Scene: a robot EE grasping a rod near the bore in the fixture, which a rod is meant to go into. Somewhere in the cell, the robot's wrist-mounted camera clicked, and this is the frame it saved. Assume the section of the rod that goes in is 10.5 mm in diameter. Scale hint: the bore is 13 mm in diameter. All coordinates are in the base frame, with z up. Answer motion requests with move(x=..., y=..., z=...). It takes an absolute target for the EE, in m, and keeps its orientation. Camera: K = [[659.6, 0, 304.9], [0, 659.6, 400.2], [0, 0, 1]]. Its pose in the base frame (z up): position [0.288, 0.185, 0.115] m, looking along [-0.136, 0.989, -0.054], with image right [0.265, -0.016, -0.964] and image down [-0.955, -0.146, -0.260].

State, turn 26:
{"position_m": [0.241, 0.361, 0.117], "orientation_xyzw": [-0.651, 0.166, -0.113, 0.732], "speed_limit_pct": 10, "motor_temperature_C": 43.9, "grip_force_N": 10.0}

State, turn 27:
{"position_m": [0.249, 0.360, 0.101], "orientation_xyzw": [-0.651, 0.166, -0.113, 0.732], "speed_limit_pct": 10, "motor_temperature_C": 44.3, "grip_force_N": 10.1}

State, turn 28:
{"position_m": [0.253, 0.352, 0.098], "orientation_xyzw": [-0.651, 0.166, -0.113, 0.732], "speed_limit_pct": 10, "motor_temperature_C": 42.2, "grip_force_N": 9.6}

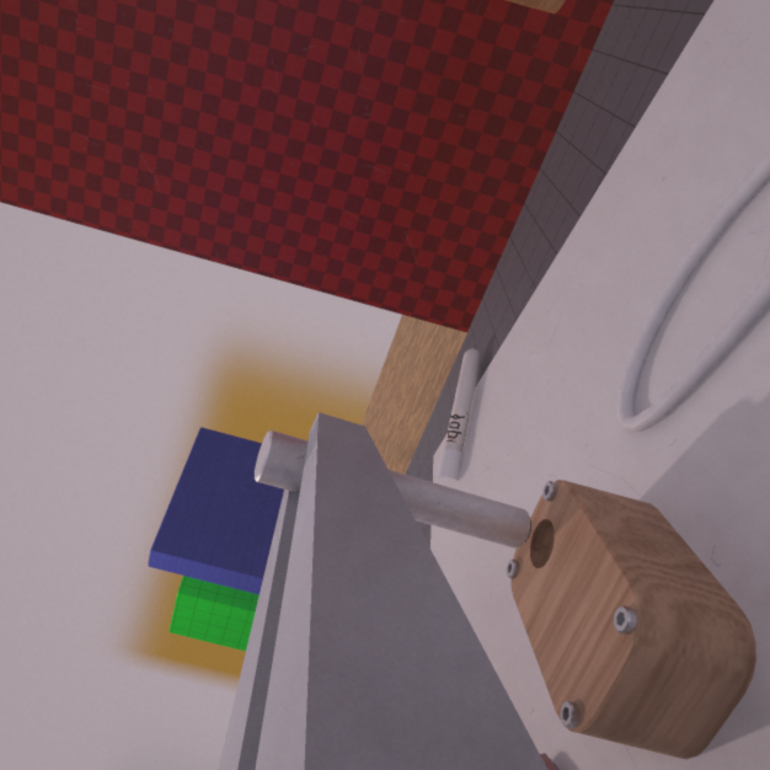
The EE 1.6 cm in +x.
move(x=0.269, y=0.352, z=0.098)
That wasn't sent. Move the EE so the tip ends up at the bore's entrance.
move(x=0.252, y=0.349, z=0.093)
